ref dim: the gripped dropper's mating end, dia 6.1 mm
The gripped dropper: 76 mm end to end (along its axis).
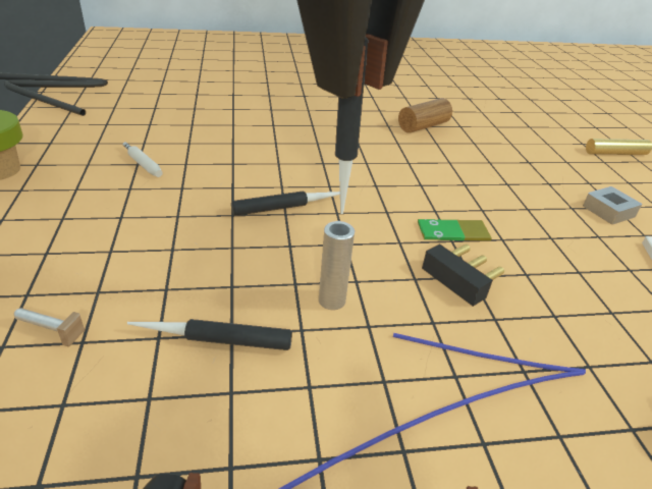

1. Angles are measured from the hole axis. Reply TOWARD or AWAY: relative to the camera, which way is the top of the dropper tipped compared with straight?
AWAY
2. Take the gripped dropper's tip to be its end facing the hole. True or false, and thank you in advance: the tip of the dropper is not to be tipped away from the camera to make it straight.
False
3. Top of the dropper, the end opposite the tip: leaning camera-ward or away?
Away
